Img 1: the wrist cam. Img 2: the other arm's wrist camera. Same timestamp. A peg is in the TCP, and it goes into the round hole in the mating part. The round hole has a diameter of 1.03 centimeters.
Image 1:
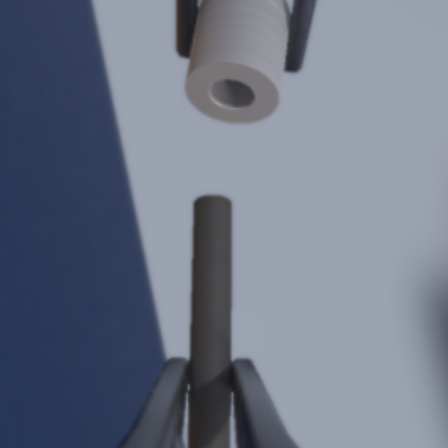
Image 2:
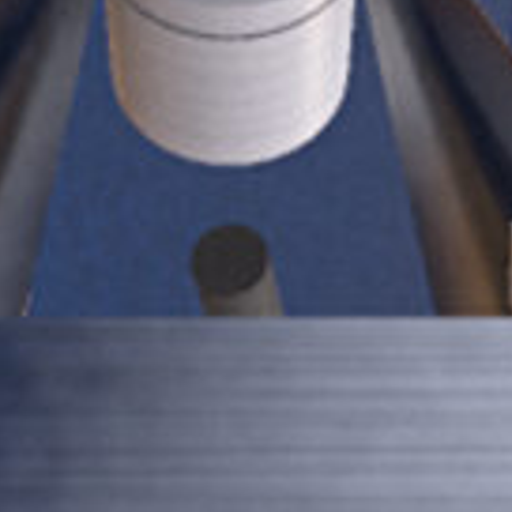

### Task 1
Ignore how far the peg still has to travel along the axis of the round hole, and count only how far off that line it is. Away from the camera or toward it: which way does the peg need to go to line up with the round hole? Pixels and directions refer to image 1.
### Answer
away

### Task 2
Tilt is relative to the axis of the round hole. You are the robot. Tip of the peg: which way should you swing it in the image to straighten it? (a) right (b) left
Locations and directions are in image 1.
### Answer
a
